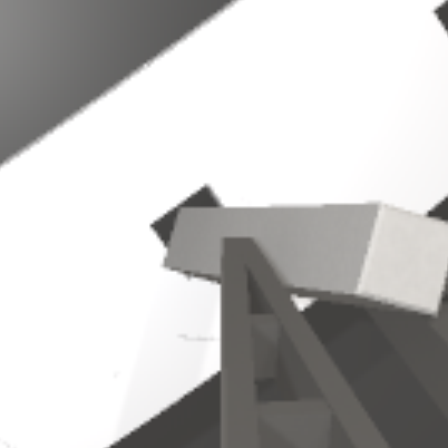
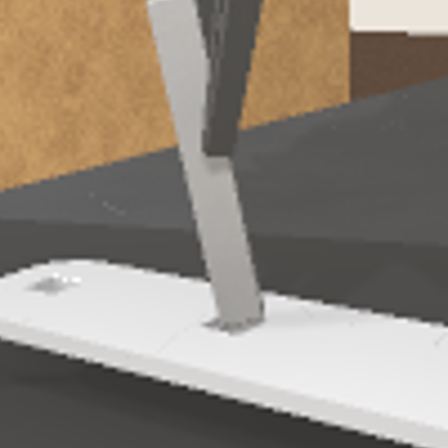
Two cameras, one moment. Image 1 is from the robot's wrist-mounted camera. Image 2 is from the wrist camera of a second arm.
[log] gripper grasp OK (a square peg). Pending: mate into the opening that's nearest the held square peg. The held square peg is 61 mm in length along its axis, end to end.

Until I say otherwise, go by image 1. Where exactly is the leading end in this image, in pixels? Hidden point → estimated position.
(198, 246)
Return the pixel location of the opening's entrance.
(198, 232)
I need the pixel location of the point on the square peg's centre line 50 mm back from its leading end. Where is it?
(356, 257)
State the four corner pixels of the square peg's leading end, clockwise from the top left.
(179, 208), (235, 225), (217, 283), (160, 266)
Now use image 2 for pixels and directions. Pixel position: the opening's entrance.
(233, 323)
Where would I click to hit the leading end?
(242, 317)
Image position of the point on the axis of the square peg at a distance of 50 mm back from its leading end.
(184, 57)
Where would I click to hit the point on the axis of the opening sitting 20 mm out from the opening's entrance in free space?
(230, 221)
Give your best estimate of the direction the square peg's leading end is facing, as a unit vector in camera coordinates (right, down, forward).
[0.26, 0.91, 0.32]
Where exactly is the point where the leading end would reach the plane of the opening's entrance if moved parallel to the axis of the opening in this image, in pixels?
(242, 322)
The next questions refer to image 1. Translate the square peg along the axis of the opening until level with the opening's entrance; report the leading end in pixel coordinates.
(196, 244)
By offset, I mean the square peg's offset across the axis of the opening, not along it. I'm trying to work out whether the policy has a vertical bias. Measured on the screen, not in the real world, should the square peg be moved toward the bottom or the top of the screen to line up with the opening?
Top
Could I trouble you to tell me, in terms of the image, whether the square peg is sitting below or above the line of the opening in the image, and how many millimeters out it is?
Below, 1.8 mm
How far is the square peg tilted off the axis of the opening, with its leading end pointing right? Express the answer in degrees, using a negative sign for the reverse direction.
-5
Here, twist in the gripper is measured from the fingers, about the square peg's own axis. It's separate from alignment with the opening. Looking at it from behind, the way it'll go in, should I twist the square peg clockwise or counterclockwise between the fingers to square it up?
counterclockwise
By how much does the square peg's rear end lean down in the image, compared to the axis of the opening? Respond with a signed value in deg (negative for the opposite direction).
-9
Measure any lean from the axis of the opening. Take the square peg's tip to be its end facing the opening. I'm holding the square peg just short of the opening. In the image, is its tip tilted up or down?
Down
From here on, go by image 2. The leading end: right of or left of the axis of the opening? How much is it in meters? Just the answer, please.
right, 0.0017 m
